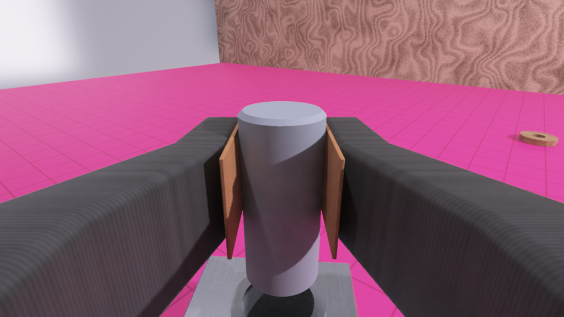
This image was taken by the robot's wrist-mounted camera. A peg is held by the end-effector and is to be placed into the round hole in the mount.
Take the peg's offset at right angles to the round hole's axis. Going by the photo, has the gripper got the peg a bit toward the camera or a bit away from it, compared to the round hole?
A bit away from the camera, 4 mm.
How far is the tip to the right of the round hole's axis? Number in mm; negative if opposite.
+1
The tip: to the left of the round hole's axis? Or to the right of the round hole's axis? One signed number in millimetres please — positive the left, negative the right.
-1
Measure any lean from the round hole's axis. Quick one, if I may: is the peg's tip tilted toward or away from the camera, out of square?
Toward
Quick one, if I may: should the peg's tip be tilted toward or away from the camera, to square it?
Away
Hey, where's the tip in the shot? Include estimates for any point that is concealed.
(281, 271)
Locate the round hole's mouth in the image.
(278, 300)
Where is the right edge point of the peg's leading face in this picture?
(313, 271)
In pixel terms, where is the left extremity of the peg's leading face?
(250, 271)
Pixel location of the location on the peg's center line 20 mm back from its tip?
(281, 210)
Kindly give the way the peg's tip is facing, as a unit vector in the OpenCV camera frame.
[0.00, 0.93, 0.37]
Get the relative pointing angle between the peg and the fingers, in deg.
90
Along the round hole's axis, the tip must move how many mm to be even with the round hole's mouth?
7 mm
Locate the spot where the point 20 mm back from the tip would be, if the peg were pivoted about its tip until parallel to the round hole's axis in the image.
(281, 212)
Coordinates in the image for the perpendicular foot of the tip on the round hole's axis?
(277, 281)
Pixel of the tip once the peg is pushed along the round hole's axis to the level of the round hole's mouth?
(282, 290)
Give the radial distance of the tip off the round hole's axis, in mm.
4
